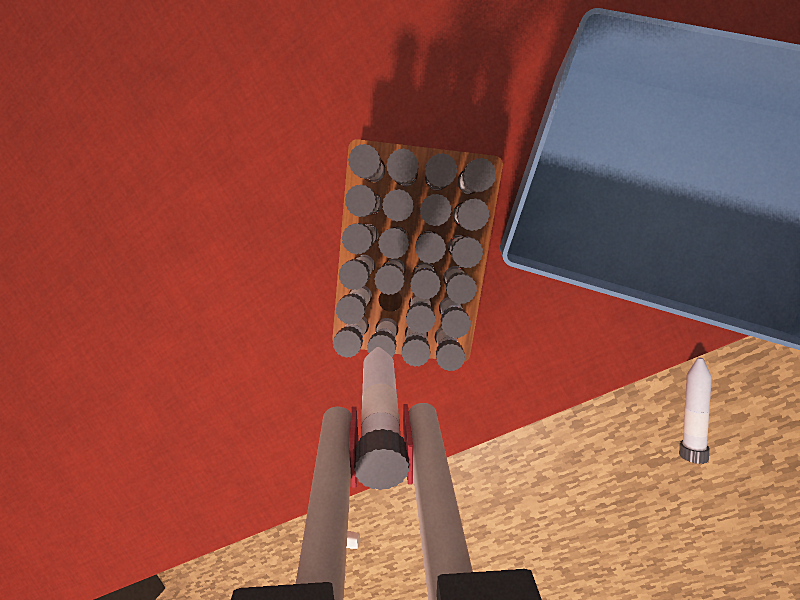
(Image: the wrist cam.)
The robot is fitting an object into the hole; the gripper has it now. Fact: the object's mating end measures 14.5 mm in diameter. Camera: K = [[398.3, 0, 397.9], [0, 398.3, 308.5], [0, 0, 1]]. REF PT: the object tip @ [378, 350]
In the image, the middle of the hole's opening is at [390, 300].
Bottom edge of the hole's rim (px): [390, 311]
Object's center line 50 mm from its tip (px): [380, 414]
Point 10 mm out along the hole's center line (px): [389, 303]
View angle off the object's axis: 30.3°

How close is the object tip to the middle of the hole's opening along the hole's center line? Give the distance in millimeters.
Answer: Unclear when looking along the axis: about 69 to 99 mm. A look from the side would settle it.
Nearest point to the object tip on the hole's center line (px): [377, 337]
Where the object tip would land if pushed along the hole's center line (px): [390, 309]
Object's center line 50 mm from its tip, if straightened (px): [365, 393]

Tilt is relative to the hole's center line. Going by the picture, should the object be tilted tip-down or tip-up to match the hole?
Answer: tip-down

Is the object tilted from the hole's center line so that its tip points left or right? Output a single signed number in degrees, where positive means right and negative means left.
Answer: -6.5

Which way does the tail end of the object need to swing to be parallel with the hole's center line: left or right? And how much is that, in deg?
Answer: Left, 6.5°

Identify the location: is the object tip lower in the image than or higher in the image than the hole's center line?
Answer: Lower
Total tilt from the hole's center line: 12.8°
